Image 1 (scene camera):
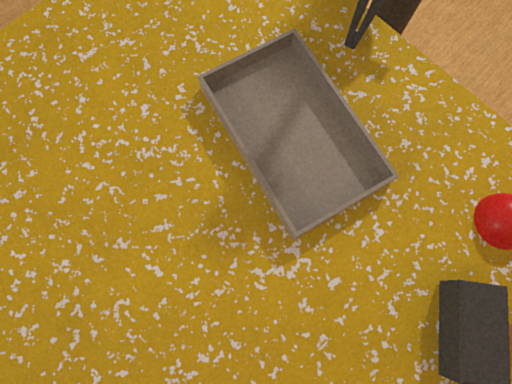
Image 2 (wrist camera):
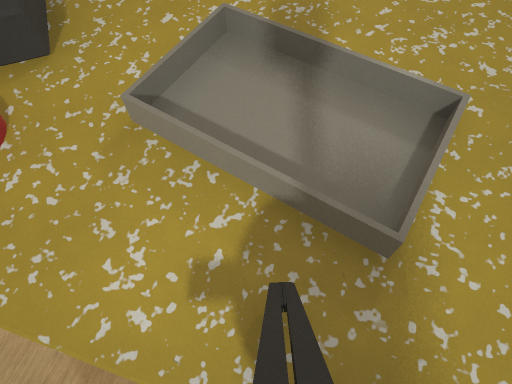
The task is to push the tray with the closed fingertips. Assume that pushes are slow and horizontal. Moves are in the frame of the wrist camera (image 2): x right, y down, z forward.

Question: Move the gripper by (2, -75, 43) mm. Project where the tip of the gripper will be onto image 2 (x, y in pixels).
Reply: (279, 151)

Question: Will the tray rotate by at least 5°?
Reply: No

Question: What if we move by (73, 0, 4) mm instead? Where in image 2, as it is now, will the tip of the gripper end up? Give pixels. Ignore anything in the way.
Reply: (418, 283)

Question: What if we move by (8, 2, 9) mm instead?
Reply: (294, 285)

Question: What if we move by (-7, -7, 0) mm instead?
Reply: (267, 271)

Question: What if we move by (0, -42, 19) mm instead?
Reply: (279, 204)
